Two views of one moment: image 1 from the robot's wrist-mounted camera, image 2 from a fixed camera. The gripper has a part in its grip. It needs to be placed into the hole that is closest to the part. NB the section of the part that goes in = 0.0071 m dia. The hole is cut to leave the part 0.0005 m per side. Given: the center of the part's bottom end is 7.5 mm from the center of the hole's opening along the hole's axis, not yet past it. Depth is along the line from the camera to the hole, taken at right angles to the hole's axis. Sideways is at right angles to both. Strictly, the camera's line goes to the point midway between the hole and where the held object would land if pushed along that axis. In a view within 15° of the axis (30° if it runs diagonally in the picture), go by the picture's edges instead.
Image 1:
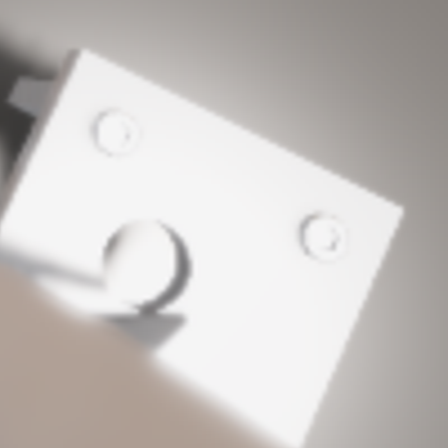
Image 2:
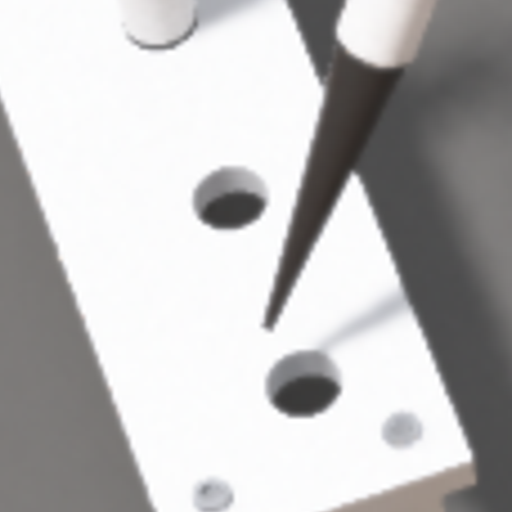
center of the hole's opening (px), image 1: (147, 264)
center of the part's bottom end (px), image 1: (179, 319)
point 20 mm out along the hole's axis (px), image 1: (228, 301)
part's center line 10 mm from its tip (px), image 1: (149, 331)
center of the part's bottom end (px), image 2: (267, 327)
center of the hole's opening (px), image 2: (303, 384)
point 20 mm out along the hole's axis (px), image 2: (277, 277)
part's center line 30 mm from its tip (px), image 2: (357, 91)
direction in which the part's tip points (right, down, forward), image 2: [-0.35, 0.71, 0.61]
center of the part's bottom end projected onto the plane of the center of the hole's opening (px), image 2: (277, 366)
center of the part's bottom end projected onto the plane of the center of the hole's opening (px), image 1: (151, 305)
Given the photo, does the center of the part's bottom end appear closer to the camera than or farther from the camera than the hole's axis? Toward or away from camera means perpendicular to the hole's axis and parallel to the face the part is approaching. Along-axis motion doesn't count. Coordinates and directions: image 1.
farther
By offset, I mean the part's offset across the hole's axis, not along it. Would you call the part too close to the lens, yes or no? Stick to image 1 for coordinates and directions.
No
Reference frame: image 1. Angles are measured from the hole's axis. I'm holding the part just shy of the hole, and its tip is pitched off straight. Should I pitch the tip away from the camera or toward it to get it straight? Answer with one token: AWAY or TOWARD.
TOWARD
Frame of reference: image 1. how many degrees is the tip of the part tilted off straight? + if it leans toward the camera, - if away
-30°
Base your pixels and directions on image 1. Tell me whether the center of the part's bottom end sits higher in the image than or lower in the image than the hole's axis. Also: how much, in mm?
lower, 3.0 mm
